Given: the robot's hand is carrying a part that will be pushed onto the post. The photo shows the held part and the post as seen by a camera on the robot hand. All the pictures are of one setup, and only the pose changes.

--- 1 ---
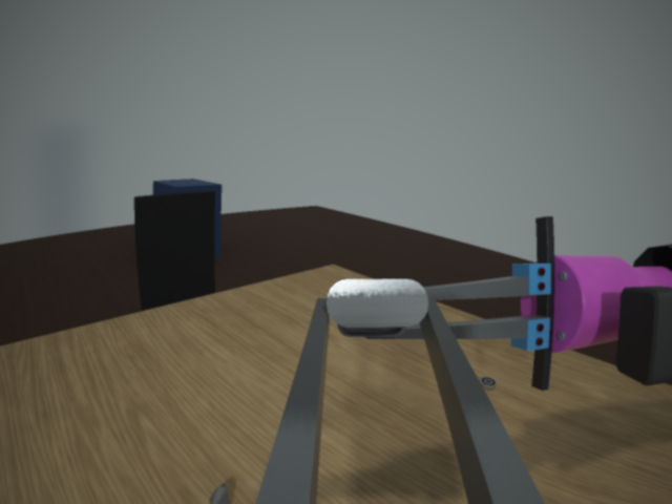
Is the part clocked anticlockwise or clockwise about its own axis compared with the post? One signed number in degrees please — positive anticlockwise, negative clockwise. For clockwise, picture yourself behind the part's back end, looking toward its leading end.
0
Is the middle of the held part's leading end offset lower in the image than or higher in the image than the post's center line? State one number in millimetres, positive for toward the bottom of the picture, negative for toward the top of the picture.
-6.9
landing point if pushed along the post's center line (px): (371, 306)
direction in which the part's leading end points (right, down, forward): [0.01, 0.18, 0.98]

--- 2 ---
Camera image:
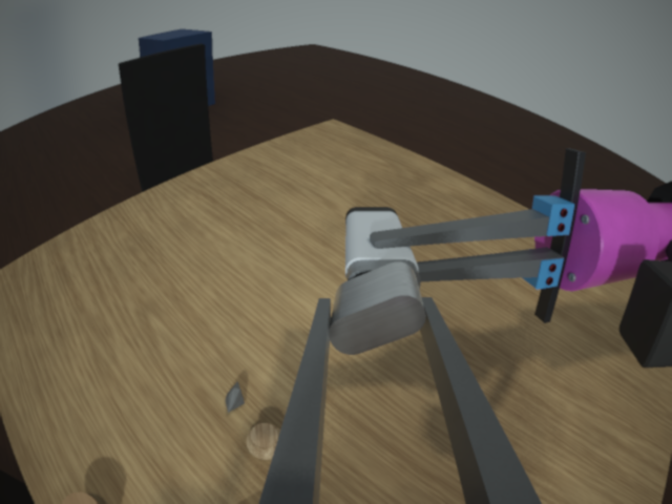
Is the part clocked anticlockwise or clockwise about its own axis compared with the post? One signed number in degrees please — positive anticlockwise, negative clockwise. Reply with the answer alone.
+25
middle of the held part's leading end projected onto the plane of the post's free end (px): (375, 285)
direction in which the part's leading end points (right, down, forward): [0.06, -0.37, 0.93]

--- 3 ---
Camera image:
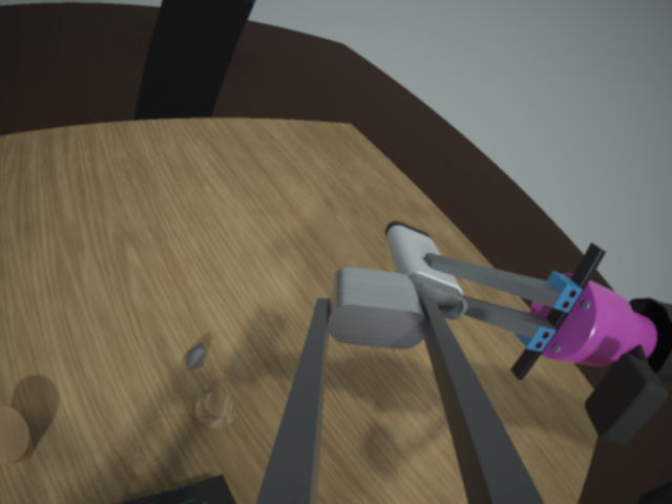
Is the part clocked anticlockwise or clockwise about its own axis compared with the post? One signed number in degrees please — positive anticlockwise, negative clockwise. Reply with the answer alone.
+14
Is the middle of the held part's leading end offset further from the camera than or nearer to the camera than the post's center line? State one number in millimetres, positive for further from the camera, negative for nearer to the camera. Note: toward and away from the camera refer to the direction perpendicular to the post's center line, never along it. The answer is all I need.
-20.5
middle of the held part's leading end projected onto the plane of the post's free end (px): (370, 276)
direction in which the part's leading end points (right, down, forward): [-0.01, -0.40, 0.92]

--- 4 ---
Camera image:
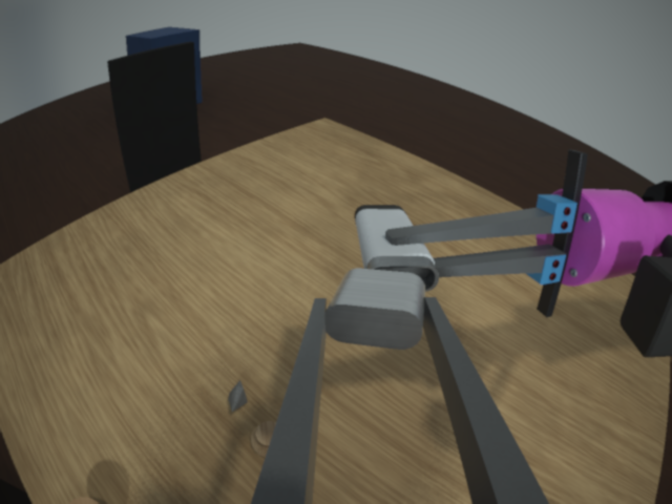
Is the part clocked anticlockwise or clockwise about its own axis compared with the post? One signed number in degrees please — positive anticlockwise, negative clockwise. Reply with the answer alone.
+1
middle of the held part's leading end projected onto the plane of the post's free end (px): (381, 280)
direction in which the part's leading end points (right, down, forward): [0.22, -0.39, 0.89]

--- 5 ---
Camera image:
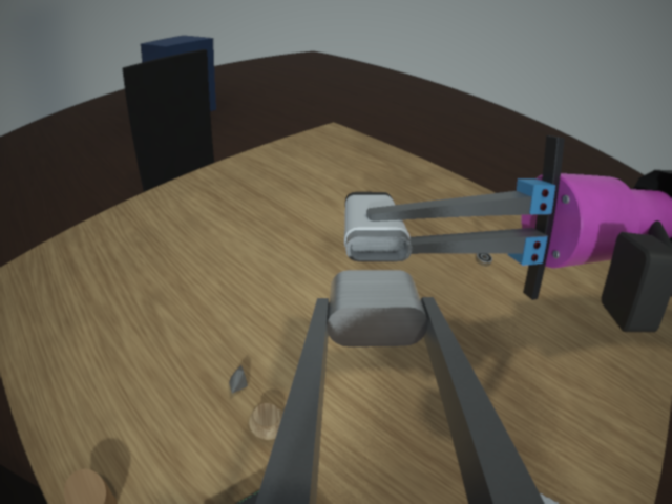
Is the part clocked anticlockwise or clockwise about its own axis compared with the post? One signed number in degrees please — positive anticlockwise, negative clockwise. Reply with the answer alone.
0
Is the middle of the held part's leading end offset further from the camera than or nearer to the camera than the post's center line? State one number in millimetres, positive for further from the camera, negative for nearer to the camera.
+5.2
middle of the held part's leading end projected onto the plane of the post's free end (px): (369, 262)
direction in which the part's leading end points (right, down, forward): [0.01, -0.40, 0.92]

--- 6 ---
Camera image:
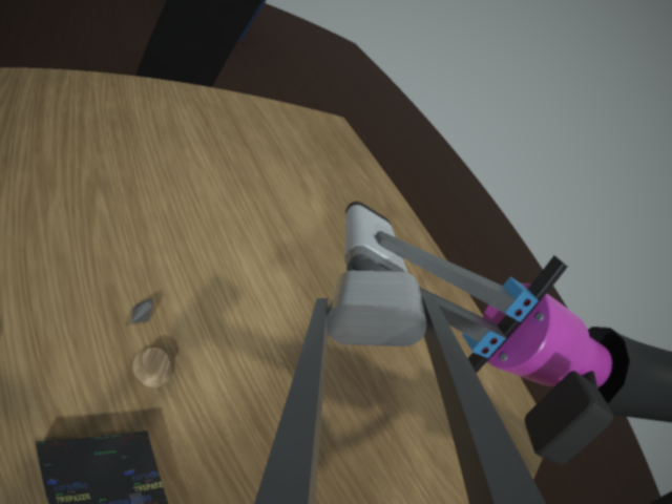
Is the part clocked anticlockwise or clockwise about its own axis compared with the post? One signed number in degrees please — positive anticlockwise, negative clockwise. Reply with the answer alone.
+32
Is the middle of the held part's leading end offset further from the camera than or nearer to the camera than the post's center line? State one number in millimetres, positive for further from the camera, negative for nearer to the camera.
-1.7
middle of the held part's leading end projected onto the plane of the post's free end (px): (374, 274)
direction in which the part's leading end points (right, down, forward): [0.09, -0.36, 0.93]

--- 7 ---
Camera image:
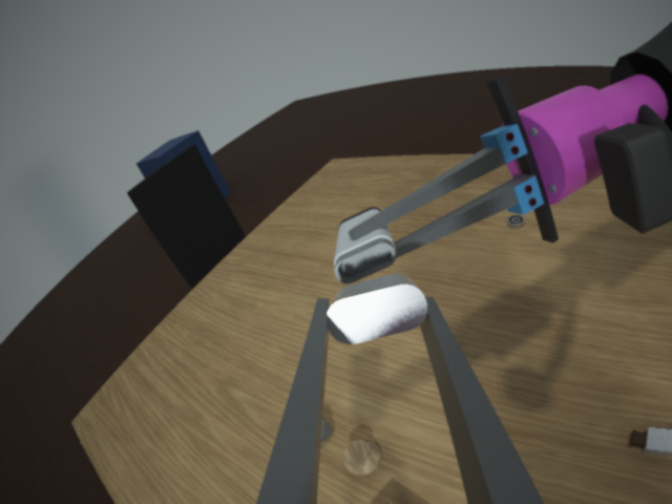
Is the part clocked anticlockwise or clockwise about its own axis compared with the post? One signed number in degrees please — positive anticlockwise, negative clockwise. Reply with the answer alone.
-11
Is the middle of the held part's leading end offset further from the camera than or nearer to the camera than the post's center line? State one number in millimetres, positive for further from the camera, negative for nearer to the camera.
+5.2
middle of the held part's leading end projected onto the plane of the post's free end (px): (372, 274)
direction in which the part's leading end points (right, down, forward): [0.07, -0.10, 0.99]

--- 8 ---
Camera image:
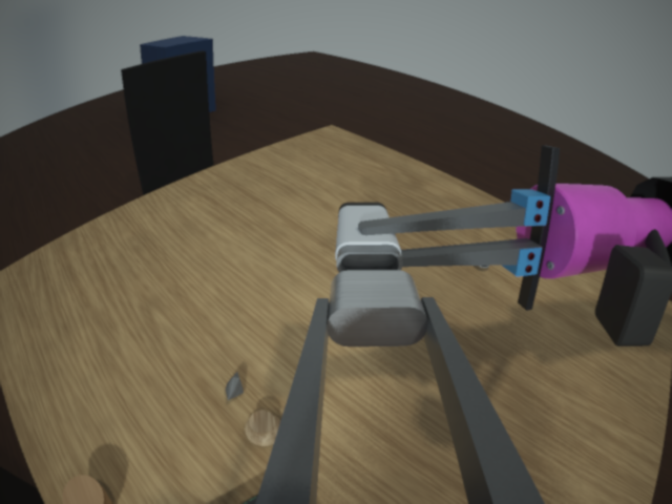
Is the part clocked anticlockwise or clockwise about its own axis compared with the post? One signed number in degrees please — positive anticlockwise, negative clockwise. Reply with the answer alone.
0
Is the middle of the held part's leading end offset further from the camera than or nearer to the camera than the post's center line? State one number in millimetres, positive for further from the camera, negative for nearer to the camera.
0.0
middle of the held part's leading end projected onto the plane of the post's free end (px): (369, 264)
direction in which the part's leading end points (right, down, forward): [0.01, -0.40, 0.92]
